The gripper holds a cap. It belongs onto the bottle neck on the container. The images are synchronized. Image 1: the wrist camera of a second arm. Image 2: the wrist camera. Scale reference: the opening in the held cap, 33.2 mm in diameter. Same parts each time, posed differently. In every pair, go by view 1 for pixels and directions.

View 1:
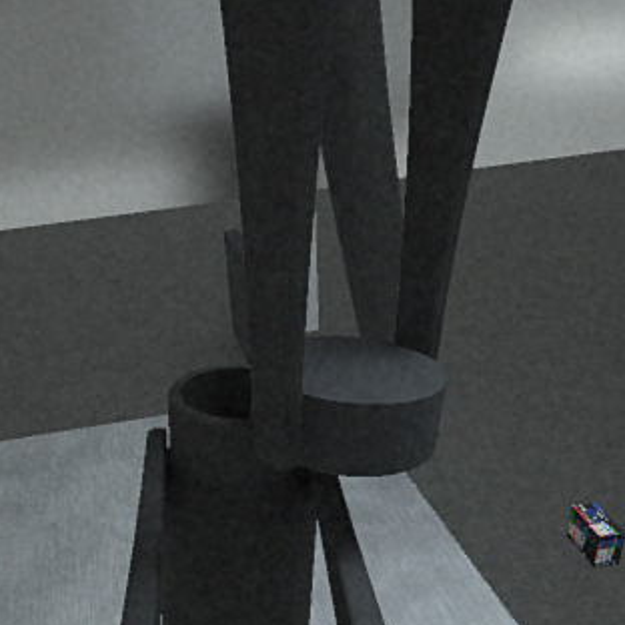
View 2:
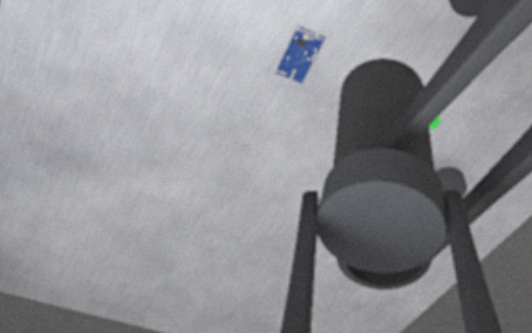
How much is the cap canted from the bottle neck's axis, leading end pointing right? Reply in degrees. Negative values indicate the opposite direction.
-2

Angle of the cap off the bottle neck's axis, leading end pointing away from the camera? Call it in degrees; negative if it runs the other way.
-3

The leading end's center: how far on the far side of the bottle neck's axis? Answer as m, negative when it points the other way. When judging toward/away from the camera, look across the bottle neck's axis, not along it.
-0.0199

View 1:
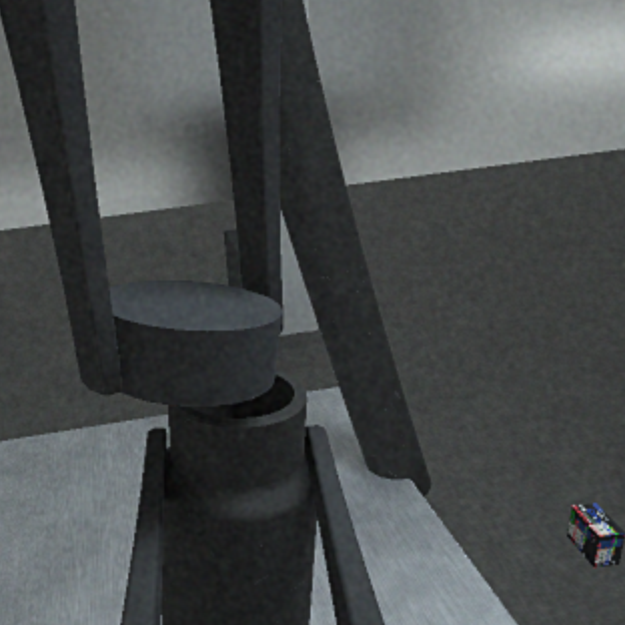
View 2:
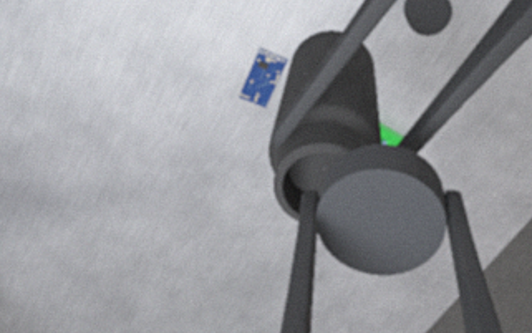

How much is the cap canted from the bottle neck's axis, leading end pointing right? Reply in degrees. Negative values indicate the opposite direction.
-5

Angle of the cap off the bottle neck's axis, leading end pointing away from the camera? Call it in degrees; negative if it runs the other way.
-4

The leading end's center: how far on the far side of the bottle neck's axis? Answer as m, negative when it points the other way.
-0.0159

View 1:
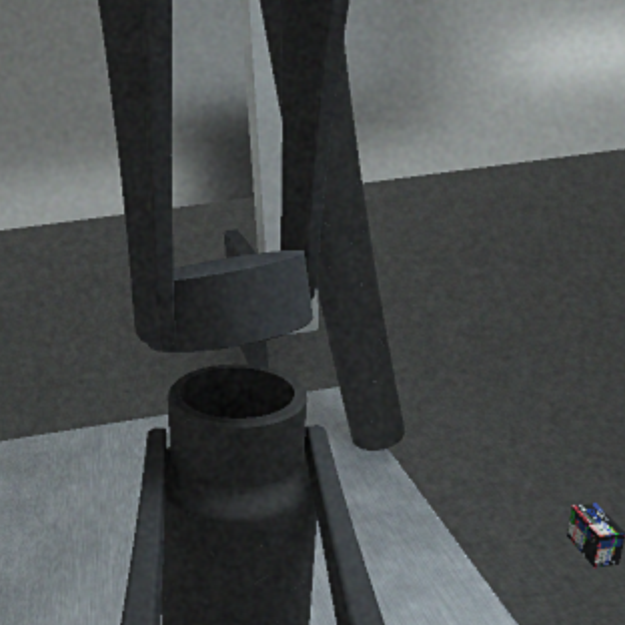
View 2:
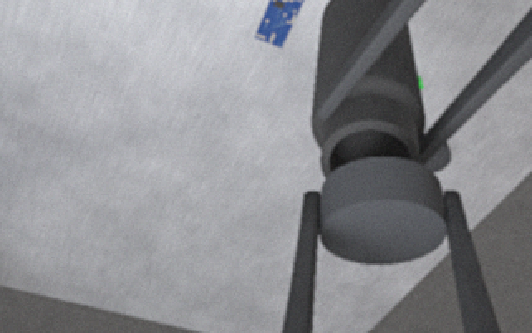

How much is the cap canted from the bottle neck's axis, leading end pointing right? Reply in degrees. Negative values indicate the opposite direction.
10

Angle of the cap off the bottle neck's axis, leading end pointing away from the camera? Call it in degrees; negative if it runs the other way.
-11

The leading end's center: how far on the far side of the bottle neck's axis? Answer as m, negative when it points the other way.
-0.0025

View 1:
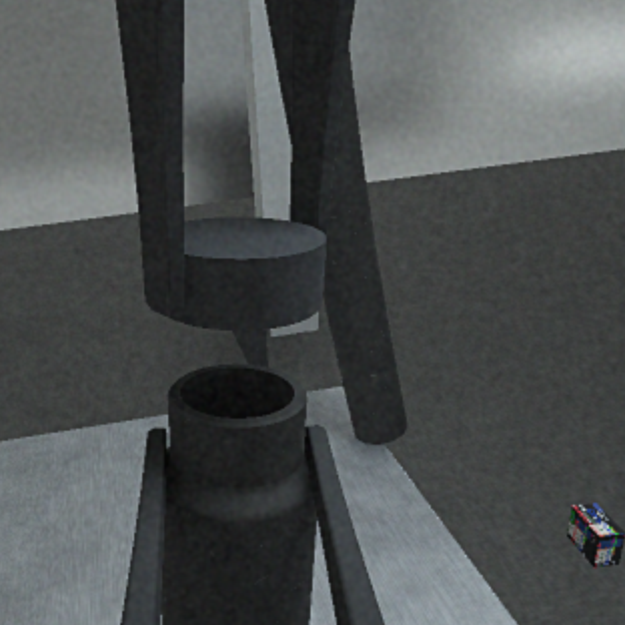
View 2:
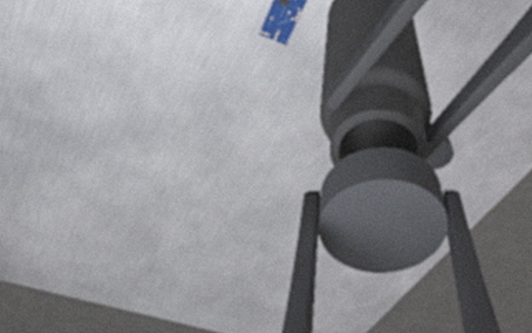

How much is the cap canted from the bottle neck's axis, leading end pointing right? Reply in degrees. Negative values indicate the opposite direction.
0

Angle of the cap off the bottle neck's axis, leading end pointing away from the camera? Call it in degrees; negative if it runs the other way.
0

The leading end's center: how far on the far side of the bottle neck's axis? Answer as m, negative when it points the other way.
0.0000

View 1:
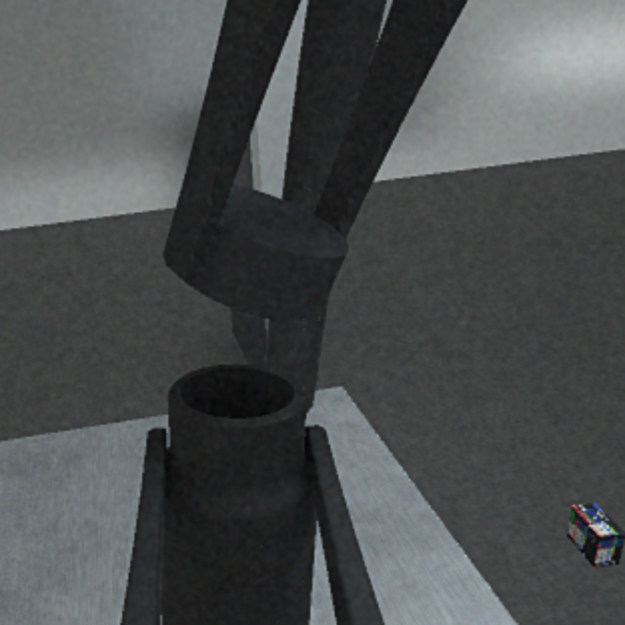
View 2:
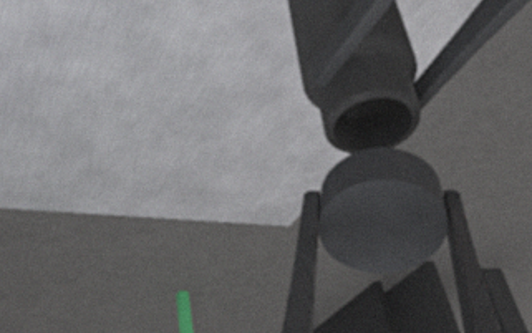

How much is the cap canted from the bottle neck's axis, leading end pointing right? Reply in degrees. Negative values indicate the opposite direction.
-19

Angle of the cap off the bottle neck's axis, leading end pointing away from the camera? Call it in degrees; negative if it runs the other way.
5

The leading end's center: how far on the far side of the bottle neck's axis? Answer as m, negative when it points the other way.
0.0028
